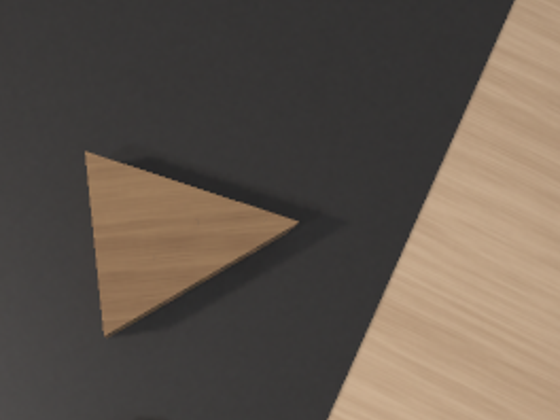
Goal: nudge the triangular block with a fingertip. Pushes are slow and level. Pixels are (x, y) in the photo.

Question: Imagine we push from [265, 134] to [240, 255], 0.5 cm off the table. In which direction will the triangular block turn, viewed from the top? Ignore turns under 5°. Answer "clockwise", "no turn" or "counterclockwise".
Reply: clockwise

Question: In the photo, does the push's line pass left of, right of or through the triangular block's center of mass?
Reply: Right of it

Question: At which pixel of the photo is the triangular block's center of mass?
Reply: [162, 241]

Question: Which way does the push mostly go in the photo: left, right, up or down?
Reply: down
